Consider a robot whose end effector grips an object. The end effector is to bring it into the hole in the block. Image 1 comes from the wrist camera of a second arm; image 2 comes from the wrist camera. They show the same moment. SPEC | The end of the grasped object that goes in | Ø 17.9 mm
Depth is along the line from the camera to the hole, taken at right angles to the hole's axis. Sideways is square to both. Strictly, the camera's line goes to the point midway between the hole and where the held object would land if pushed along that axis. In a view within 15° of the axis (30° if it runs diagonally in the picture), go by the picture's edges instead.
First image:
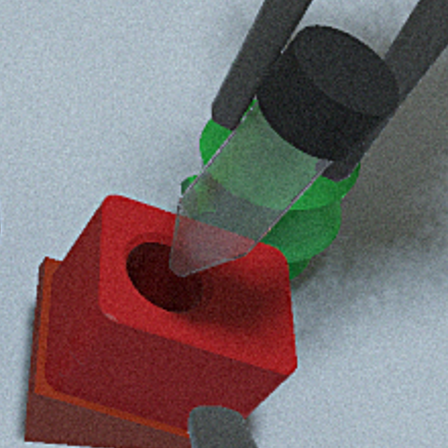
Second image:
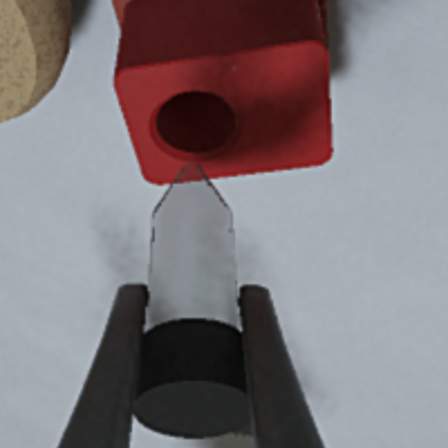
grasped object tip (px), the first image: [178, 267]
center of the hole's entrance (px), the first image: [168, 272]
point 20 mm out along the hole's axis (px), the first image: [212, 217]
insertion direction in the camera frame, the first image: [-0.34, 0.58, 0.74]
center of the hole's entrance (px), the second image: [195, 127]
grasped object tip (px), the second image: [191, 169]
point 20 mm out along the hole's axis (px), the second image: [195, 187]
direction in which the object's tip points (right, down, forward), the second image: [0.01, -0.72, 0.69]
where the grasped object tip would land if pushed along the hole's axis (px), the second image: [191, 146]
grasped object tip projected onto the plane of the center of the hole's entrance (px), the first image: [160, 289]
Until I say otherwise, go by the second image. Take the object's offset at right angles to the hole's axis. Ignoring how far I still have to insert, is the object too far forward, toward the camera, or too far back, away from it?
It's too far back.
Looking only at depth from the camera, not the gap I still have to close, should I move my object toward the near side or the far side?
Toward the near side.
